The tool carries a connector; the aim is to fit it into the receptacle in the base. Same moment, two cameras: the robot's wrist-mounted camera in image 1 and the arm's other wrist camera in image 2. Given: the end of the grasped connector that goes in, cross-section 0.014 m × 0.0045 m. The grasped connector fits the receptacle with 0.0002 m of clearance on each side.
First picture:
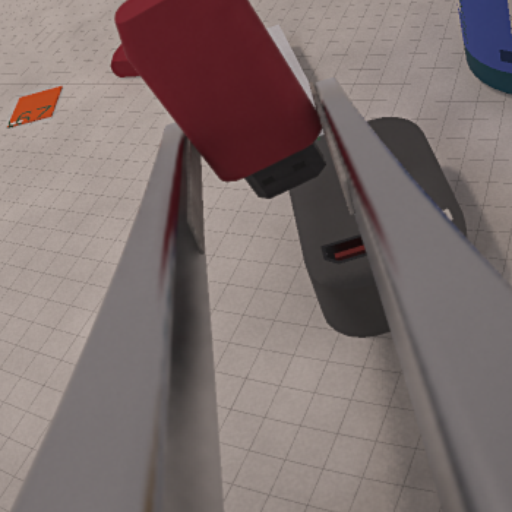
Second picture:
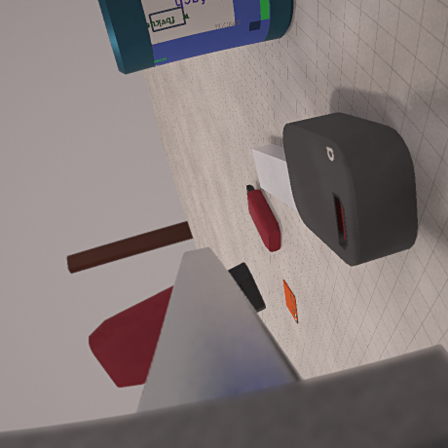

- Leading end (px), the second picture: [256, 286]
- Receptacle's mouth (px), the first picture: [359, 246]
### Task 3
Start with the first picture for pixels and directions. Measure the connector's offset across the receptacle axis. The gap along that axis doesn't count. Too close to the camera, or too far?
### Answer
Too close.
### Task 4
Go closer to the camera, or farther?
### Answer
Farther.
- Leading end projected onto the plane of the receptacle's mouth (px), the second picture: [351, 258]
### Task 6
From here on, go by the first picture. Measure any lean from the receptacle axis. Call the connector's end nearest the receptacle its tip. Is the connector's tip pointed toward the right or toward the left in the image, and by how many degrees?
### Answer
Toward the right, 12°
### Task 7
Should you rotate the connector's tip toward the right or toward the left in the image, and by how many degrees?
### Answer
Toward the left, 12°
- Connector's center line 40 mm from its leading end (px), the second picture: [120, 354]
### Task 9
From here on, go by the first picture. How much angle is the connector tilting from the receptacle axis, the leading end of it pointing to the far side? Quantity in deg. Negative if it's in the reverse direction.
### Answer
1
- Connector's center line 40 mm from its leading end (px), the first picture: [177, 14]
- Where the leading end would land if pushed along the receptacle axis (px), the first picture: [324, 274]
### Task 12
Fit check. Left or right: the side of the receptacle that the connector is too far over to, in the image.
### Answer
Left
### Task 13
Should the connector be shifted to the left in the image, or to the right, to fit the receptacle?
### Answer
It should be shifted to the right.
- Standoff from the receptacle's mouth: 27.3 mm
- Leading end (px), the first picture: [292, 180]
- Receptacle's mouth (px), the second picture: [340, 222]
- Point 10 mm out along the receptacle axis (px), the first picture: [350, 213]
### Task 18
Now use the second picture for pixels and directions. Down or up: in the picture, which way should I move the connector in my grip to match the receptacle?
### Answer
up
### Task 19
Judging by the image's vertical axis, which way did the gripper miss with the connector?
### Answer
Down
